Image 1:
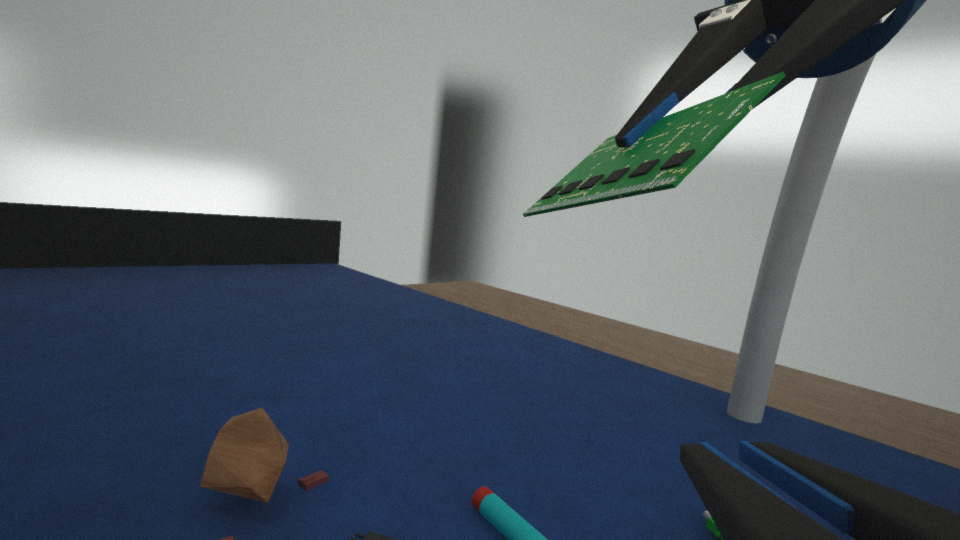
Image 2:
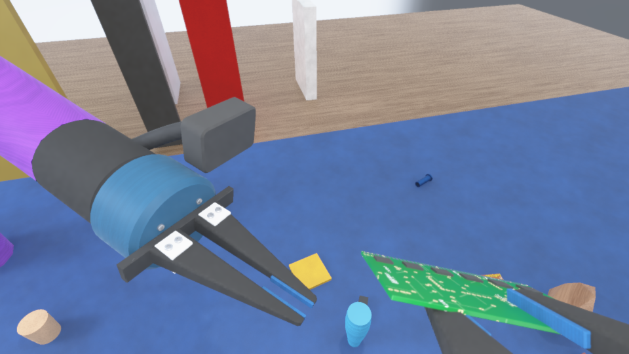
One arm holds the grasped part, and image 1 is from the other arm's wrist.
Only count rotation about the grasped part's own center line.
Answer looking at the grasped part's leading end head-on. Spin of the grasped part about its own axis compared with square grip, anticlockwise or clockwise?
Anticlockwise

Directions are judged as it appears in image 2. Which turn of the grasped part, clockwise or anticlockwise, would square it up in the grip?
Anticlockwise

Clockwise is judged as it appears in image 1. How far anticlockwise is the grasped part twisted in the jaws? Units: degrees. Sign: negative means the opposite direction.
13

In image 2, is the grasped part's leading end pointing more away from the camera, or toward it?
Away

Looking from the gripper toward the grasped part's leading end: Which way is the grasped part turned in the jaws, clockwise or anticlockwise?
Clockwise
